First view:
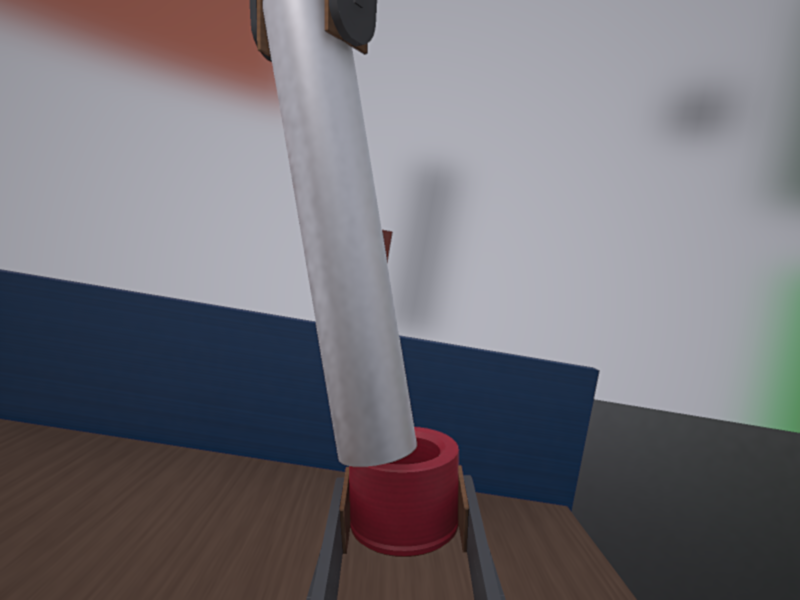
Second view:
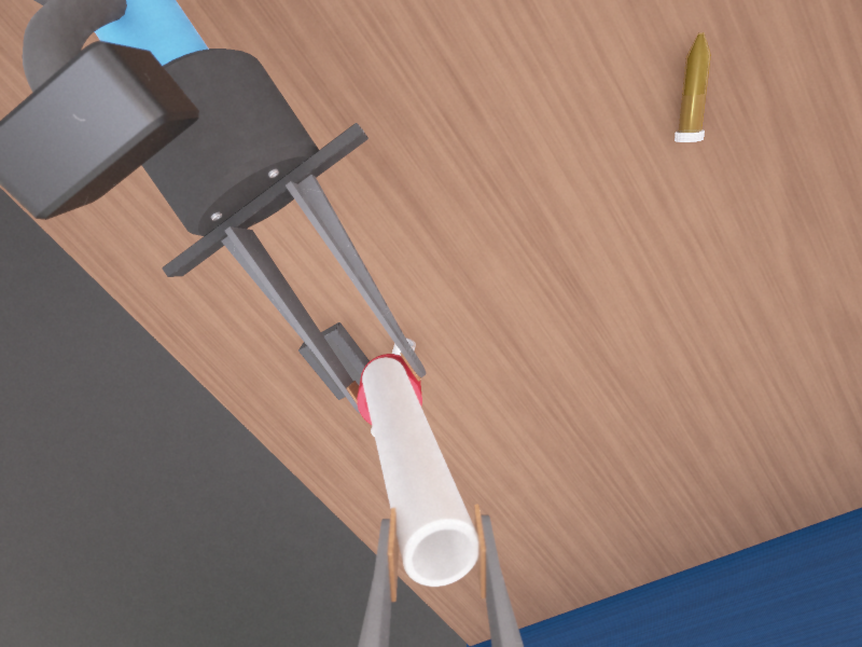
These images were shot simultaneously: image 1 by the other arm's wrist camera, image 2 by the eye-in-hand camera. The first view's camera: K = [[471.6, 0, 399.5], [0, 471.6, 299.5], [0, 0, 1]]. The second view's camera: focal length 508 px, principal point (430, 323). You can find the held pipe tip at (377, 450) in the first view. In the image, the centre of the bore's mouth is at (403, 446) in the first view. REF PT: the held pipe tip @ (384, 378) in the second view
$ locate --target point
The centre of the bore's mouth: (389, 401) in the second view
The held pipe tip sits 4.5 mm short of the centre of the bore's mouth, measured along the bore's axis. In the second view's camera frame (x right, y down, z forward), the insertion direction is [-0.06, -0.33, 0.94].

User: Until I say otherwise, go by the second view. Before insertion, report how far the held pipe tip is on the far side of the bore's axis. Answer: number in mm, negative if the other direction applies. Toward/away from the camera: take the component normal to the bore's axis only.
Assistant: -14.6

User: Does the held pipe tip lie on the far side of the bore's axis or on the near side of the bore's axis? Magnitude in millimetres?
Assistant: near side, 14.6 mm

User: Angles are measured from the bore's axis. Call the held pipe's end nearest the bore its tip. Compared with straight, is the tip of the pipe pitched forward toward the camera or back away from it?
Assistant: The tip is pitched back away from the camera.

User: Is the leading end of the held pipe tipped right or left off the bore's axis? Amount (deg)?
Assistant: left, 9°

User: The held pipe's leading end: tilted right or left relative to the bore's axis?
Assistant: left
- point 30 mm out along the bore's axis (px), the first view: (401, 343)
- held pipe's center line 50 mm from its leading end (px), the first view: (346, 258)
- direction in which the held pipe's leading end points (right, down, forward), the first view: [0.16, 0.99, 0.03]
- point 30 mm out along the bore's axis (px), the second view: (388, 434)
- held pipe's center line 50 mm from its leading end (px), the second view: (401, 430)
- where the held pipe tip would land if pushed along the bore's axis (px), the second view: (384, 374)
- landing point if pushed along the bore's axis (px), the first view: (378, 467)
